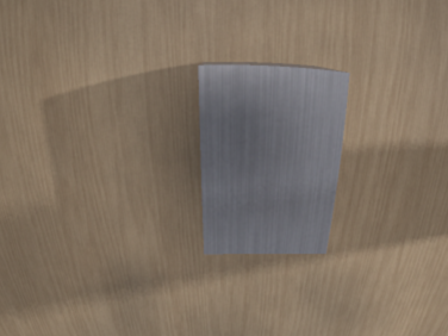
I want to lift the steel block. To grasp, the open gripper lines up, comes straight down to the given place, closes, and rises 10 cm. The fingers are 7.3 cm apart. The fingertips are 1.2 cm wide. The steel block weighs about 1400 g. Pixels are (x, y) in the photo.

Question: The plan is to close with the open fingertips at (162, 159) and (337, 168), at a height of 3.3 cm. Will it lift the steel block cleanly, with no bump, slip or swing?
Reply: Yes
